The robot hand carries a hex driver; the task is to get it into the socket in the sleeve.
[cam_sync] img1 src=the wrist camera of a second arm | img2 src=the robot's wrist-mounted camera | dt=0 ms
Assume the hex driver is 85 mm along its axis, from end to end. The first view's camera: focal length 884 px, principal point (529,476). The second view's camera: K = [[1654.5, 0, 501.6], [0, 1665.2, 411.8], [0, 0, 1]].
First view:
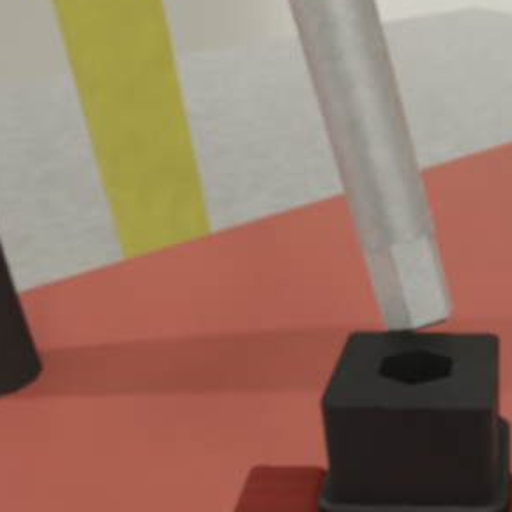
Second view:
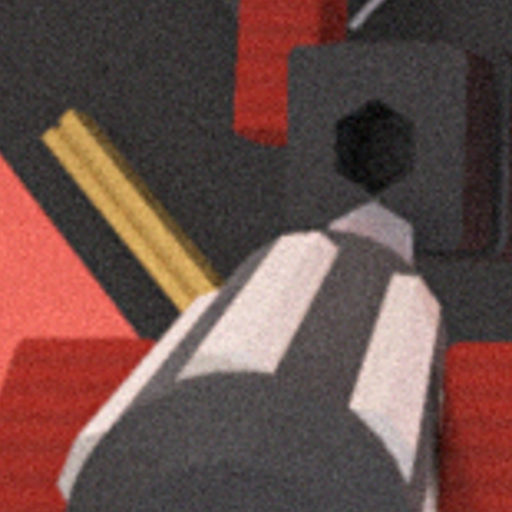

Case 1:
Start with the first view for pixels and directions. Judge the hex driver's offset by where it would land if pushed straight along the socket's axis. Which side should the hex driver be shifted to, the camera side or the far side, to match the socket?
The camera side, 9.3 mm.
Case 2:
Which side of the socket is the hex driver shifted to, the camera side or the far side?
The far side, 9.3 mm.
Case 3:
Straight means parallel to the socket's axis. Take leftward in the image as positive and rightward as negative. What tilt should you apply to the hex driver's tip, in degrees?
12°
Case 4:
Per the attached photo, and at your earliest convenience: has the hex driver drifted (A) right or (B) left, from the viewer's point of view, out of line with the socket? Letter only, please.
A
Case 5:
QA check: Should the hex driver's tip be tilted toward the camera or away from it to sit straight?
The tip should be tilted 11° away from the camera.
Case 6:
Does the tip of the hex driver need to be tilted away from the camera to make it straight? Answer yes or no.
yes
